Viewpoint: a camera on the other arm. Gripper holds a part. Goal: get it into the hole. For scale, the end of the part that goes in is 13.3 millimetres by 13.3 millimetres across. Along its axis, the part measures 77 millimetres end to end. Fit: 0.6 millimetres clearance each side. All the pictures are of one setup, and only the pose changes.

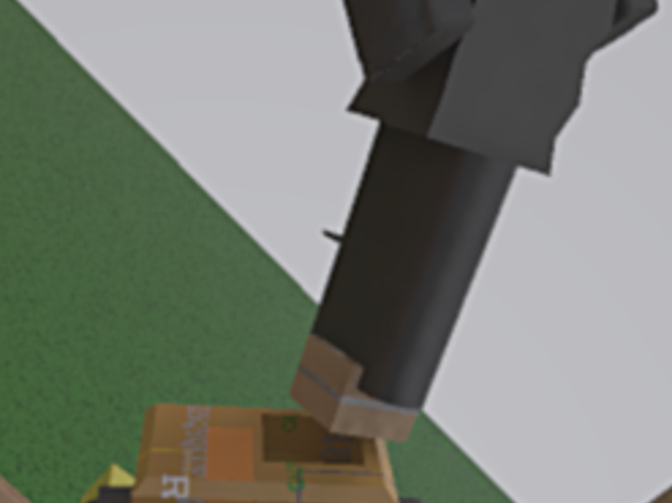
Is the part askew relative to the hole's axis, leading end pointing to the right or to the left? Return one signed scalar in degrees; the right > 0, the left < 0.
-12
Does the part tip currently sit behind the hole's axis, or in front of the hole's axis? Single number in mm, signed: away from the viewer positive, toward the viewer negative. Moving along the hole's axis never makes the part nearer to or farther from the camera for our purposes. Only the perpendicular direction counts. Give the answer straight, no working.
+2.4
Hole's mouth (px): (311, 438)

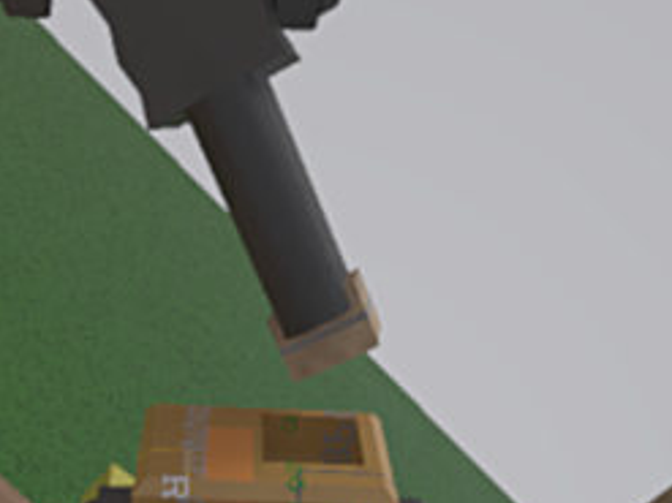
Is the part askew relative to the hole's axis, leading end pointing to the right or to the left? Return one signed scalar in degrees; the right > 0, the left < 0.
+30
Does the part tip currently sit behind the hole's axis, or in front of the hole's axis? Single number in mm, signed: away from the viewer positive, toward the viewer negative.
+8.9
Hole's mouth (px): (311, 438)
